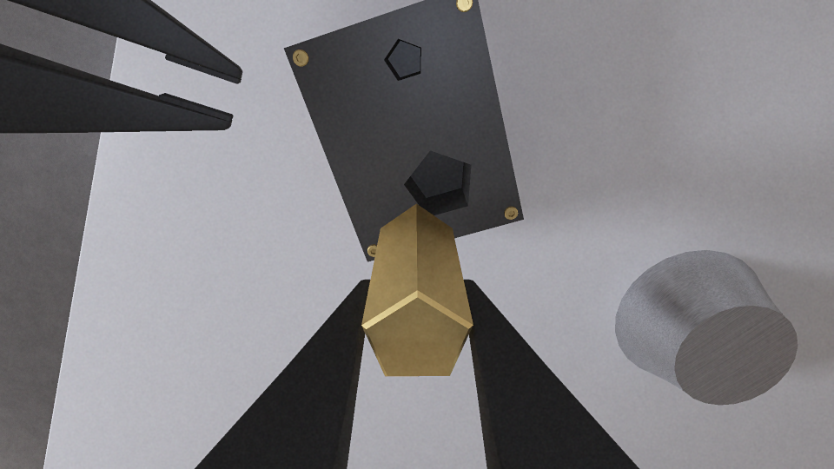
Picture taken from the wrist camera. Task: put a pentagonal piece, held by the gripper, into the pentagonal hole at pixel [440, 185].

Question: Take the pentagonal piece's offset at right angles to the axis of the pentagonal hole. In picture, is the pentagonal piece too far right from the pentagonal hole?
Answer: No
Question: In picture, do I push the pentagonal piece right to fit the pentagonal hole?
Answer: Yes
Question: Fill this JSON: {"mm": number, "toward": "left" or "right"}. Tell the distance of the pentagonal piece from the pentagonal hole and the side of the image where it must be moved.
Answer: {"mm": 13, "toward": "right"}
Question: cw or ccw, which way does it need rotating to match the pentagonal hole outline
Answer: ccw
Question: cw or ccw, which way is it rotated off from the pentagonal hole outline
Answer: cw
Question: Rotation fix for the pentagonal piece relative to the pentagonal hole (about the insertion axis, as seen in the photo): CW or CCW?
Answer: CCW
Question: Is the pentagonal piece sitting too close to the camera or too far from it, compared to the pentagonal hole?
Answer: Too far
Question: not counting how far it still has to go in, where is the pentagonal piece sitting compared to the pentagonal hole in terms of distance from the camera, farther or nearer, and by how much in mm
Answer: farther, 18 mm
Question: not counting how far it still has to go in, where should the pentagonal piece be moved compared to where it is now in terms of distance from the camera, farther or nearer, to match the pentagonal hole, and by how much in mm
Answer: nearer, 18 mm
